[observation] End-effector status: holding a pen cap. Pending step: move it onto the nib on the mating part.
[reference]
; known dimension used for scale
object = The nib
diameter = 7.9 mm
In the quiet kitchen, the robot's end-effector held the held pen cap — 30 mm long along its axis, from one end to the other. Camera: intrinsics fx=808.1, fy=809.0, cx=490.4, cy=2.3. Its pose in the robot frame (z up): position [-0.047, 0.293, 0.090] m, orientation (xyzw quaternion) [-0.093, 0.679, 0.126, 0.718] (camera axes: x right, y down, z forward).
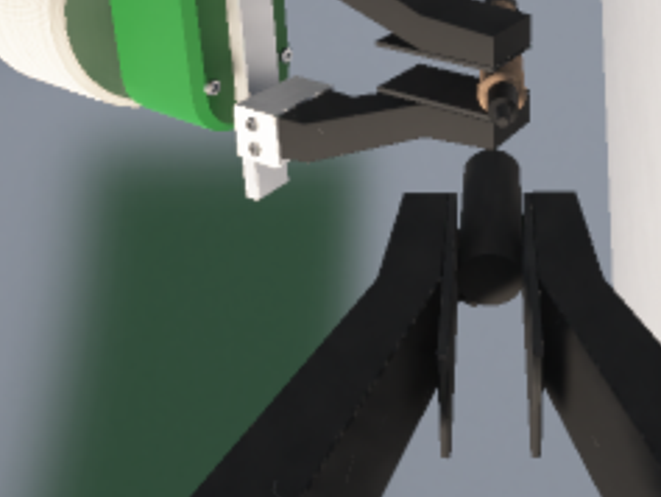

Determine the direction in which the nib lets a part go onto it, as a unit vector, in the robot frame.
[1.00, 0.00, 0.05]
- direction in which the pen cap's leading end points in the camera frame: [0.02, -0.42, 0.91]

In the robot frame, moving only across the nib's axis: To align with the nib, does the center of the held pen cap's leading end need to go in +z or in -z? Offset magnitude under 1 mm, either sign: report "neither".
-z

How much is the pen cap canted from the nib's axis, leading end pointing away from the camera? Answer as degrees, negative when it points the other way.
-7.1

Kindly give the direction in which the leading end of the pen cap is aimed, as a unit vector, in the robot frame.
[0.99, -0.12, 0.02]
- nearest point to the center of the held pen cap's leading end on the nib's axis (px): [504, 166]

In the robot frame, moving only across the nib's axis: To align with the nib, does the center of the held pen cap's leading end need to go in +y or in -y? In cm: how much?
-y, 0.1 cm
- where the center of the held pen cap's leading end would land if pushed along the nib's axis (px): [492, 127]
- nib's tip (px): [503, 122]
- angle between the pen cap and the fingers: 2.8°
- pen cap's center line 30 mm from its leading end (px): [489, 279]
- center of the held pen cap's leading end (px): [492, 171]
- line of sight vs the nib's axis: 26.2°
